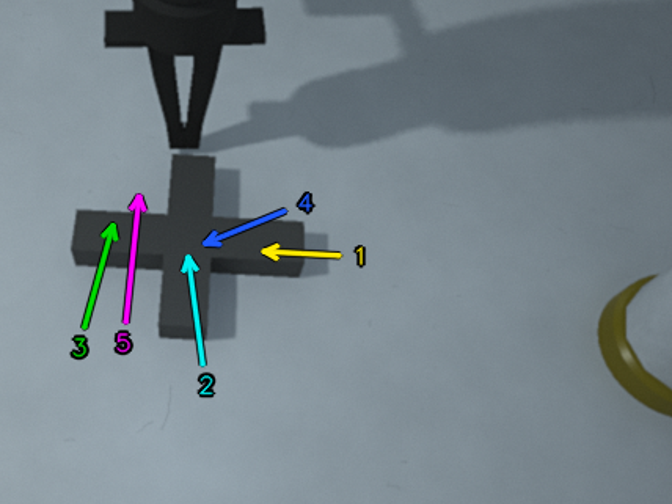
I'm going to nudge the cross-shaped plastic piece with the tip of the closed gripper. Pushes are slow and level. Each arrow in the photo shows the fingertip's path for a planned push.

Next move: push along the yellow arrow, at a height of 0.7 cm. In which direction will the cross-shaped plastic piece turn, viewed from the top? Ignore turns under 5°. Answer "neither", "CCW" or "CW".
neither
